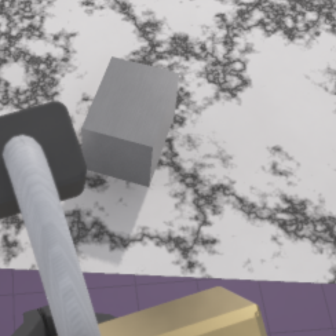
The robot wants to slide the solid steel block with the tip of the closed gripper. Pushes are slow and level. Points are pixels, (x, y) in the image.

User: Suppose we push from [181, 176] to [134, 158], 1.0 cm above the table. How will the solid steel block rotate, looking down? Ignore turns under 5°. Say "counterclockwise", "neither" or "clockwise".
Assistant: clockwise
